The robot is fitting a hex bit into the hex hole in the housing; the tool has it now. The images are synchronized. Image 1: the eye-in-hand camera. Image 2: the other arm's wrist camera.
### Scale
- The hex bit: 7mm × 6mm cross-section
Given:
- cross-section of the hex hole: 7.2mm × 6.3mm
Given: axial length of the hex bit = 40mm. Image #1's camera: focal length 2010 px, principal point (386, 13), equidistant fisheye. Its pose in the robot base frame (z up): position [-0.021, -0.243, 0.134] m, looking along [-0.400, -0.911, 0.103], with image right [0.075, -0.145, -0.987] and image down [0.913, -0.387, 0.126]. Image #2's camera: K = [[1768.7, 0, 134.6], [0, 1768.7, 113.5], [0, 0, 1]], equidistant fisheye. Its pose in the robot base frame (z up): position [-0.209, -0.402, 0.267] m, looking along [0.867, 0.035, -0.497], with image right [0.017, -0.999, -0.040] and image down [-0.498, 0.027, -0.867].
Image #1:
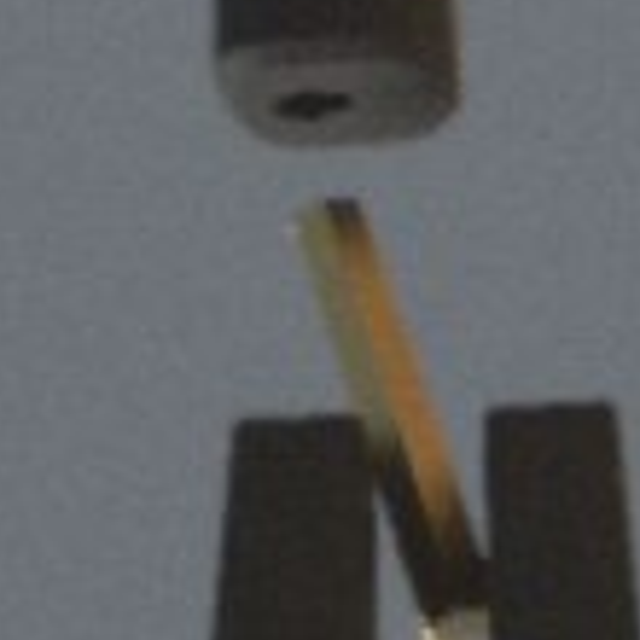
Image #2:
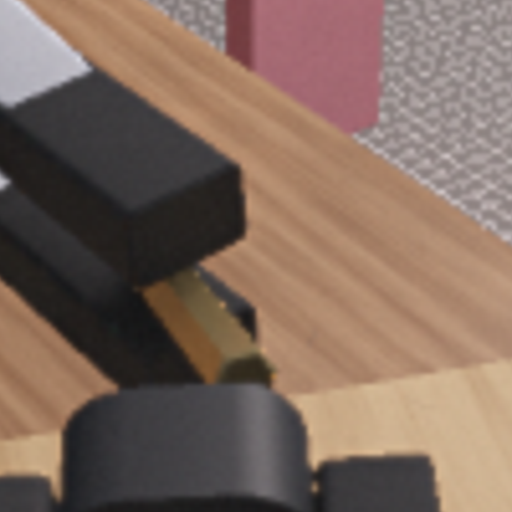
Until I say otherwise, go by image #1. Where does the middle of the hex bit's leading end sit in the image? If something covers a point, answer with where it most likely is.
(326, 216)
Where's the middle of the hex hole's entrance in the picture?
(314, 106)
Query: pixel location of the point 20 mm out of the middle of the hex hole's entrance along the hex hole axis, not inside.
(320, 336)
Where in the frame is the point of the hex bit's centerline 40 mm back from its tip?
(463, 625)
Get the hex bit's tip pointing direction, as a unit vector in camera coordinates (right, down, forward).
[-0.27, -0.72, 0.64]
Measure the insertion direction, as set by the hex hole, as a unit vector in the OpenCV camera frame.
[-0.03, -0.92, 0.40]
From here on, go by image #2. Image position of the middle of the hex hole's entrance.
(179, 438)
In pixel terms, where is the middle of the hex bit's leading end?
(246, 381)
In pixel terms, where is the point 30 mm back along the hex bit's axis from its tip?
(167, 279)
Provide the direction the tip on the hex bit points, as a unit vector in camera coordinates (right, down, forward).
[0.24, 0.24, -0.94]
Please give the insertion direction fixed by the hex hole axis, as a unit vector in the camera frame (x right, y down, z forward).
[-0.02, 0.53, -0.85]
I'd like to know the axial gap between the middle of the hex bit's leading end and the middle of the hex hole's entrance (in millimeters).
7.7 mm
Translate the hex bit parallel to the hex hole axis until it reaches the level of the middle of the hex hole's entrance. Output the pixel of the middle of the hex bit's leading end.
(249, 434)
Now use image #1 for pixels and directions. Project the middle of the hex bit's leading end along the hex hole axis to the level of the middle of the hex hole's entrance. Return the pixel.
(324, 132)
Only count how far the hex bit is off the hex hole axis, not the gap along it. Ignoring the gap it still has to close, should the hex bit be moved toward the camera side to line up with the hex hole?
Yes
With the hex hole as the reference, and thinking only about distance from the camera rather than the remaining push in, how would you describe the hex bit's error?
Further from the camera than the target
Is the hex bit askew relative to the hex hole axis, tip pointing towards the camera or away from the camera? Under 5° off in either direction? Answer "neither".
away
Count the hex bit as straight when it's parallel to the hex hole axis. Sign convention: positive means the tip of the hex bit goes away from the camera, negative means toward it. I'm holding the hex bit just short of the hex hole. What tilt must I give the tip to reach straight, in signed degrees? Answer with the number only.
-19
